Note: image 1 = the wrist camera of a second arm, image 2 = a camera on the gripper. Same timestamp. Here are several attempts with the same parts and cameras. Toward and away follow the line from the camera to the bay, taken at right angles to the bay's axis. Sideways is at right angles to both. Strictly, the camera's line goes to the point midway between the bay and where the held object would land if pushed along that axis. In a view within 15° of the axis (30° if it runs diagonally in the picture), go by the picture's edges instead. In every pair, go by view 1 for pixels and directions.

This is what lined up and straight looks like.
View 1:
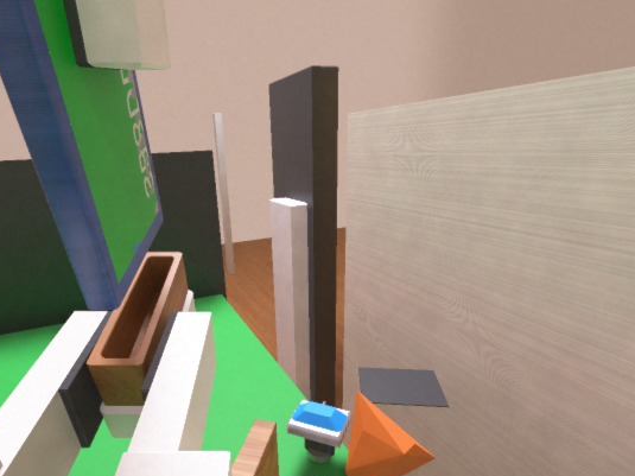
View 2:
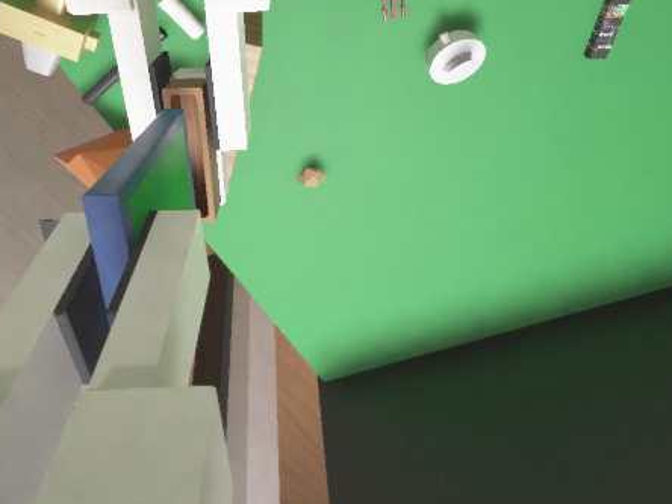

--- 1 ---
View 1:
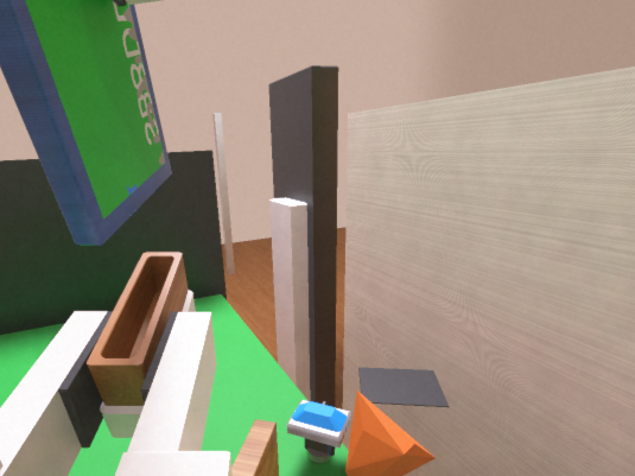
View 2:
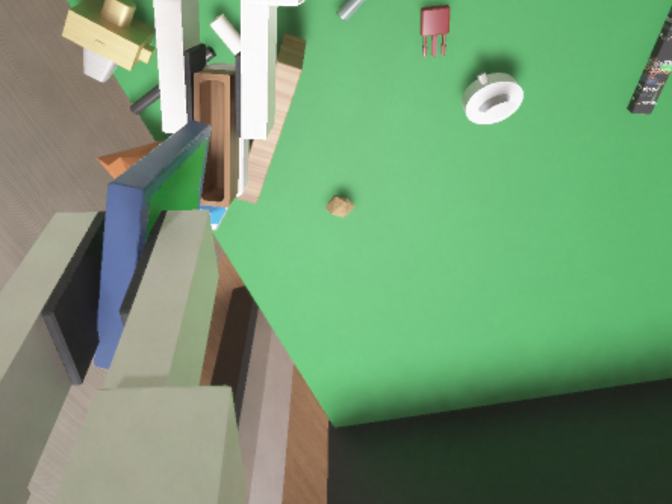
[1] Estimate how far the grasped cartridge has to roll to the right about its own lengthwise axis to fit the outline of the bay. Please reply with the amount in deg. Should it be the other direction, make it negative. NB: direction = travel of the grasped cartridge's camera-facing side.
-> 8
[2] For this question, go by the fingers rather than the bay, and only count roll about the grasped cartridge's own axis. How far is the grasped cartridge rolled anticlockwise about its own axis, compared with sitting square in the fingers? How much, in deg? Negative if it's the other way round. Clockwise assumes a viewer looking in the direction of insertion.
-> -12
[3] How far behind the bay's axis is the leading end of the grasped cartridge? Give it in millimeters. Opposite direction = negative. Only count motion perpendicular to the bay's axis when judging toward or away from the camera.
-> 8.6
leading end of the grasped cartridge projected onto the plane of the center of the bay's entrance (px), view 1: (149, 280)
